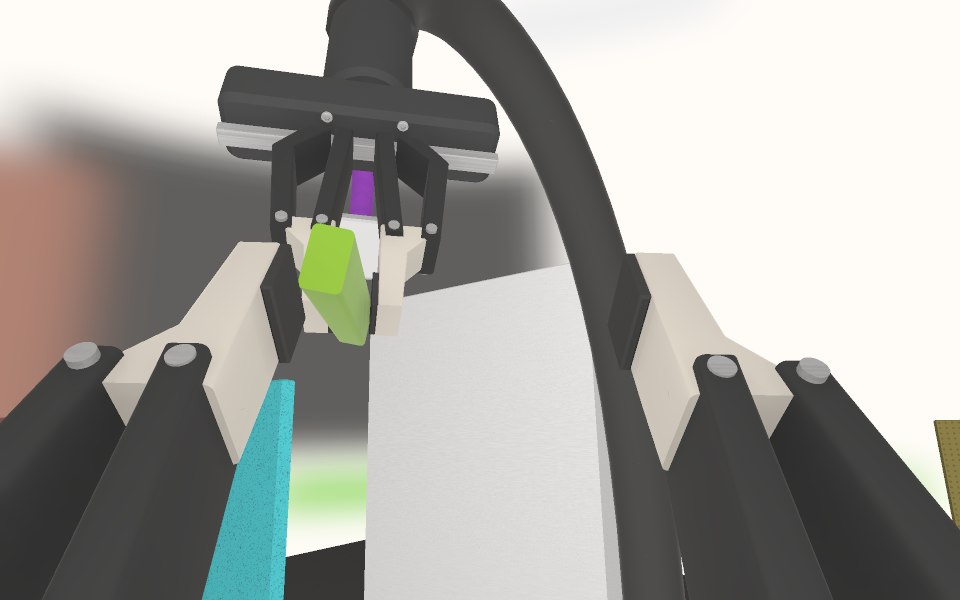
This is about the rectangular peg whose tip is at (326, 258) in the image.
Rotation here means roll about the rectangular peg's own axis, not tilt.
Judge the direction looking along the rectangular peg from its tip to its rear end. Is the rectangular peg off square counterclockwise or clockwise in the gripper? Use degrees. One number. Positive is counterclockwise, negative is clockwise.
-9
